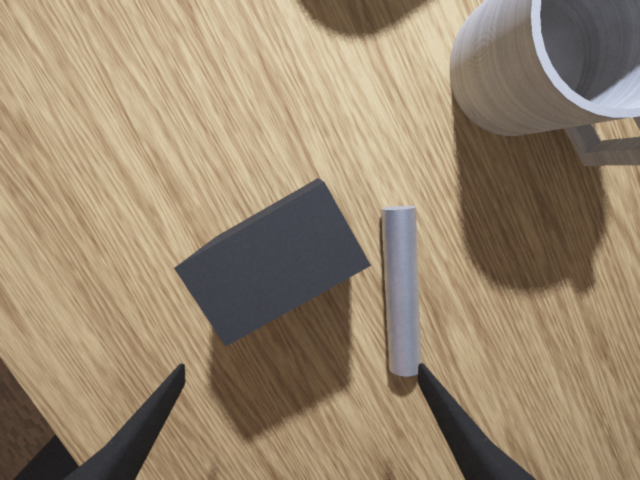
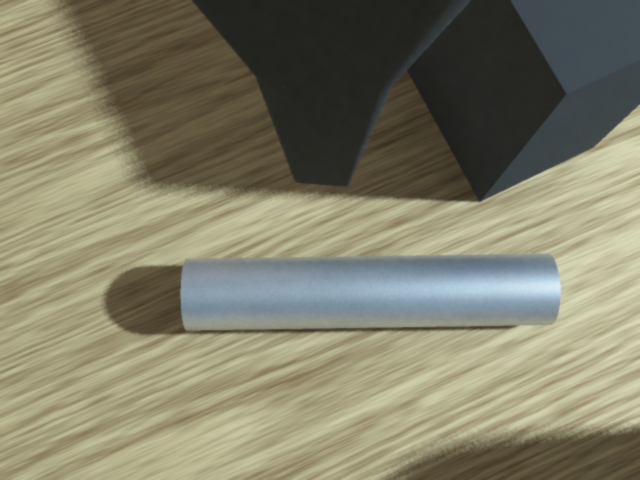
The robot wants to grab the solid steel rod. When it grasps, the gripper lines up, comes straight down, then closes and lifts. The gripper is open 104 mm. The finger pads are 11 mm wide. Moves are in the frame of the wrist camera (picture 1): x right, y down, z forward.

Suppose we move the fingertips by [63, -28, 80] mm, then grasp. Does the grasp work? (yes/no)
yes

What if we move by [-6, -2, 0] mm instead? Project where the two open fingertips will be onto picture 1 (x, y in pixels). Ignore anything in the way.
[172, 368] and [404, 367]

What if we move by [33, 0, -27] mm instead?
[249, 397] and [521, 396]

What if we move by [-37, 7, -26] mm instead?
[63, 416] and [338, 414]

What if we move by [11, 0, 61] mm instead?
[239, 338] and [411, 338]

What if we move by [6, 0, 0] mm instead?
[199, 373] and [431, 372]

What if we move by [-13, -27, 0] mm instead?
[155, 312] and [388, 313]

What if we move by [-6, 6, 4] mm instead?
[175, 384] and [403, 383]
